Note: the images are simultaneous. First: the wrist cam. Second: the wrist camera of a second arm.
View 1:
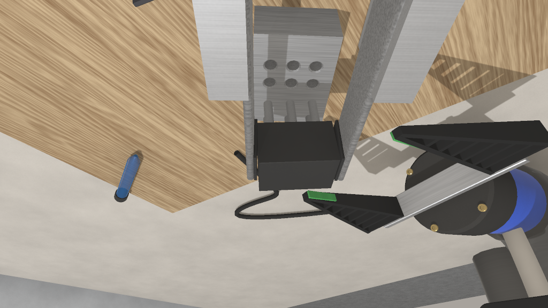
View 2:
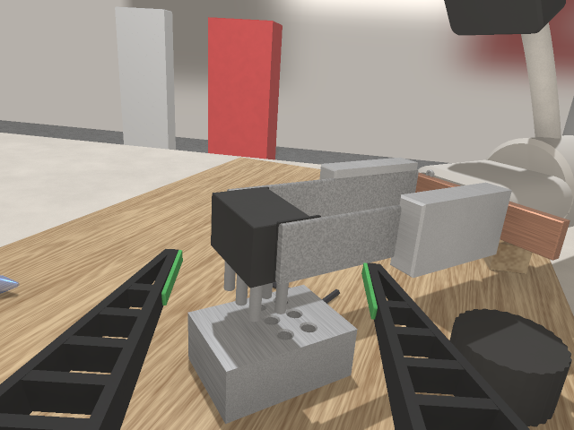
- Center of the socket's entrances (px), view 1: (292, 75)
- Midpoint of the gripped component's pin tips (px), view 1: (289, 110)
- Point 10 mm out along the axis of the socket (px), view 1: (293, 88)
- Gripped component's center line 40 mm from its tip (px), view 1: (296, 170)
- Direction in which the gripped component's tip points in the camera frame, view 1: [-0.07, -0.81, 0.59]
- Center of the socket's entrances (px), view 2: (282, 316)
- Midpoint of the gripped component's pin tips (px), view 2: (253, 299)
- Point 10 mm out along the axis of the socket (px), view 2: (284, 297)
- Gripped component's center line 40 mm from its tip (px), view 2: (259, 212)
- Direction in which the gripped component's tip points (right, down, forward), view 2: [-0.09, 0.92, 0.38]
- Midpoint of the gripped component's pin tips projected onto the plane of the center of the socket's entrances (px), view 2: (252, 323)
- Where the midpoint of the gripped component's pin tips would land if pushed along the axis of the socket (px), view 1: (288, 95)
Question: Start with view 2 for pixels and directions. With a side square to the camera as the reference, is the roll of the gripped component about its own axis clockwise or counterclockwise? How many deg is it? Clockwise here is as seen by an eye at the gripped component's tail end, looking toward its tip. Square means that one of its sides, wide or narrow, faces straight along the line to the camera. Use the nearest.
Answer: Counterclockwise, 30°
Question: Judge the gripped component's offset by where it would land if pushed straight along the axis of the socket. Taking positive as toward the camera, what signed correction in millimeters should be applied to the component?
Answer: -6.7 mm
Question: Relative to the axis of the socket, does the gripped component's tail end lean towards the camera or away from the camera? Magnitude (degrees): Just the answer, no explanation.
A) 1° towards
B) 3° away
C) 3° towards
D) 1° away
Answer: C
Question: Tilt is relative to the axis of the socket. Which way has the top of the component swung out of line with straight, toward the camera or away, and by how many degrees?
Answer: Toward the camera, 3°
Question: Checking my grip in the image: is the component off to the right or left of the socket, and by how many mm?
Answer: Left, 13.2 mm
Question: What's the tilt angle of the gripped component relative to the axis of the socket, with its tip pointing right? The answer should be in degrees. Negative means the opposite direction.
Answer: -1
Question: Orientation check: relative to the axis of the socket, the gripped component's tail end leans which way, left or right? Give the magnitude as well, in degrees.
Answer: Right, 1°
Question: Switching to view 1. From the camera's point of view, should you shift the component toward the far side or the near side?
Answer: The near side
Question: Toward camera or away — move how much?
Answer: 14.5 mm toward the camera.
